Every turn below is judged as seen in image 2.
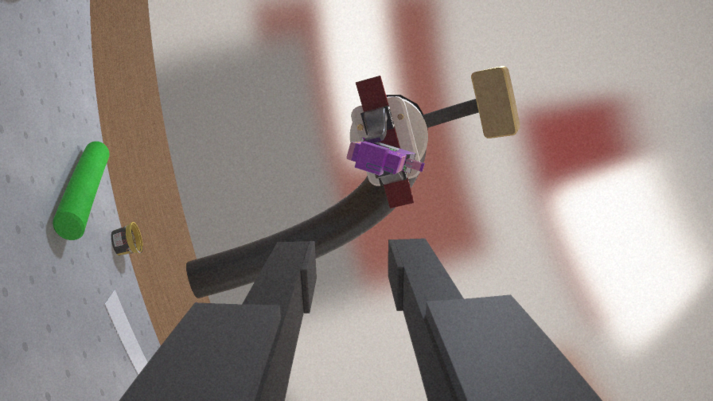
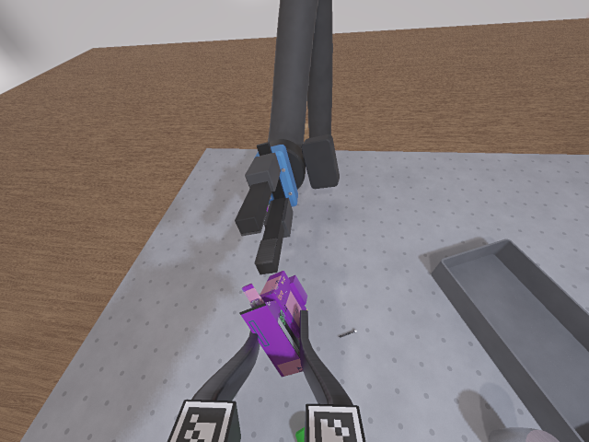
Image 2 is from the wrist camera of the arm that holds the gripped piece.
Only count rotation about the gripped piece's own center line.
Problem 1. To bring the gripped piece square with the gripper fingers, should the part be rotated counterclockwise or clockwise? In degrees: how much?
Clockwise, 30 degrees
